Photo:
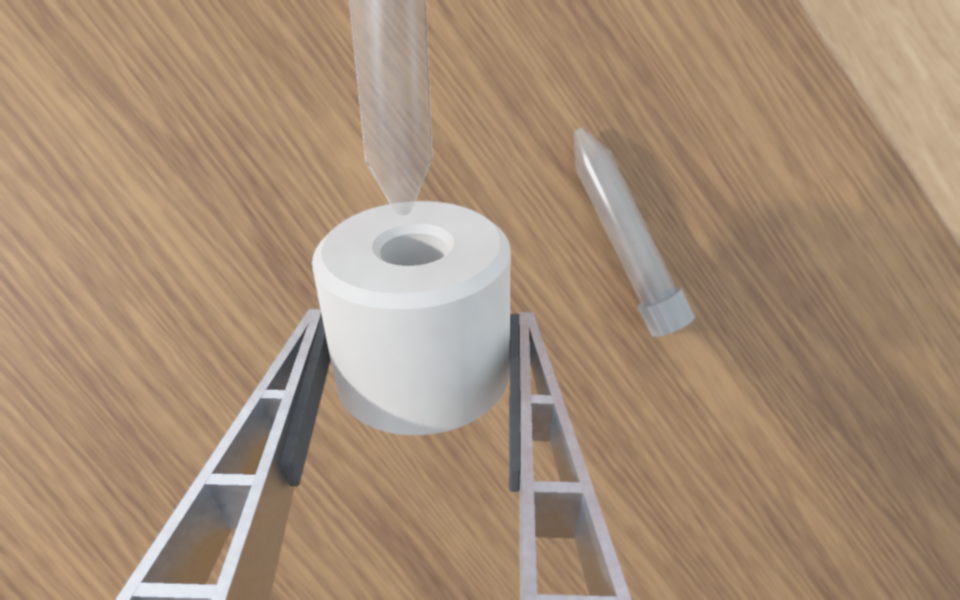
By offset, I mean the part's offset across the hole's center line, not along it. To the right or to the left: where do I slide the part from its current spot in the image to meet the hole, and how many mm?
To the right, 1 mm
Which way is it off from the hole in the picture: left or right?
Left
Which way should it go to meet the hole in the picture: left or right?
Right
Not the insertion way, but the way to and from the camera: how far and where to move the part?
1 mm closer to the camera
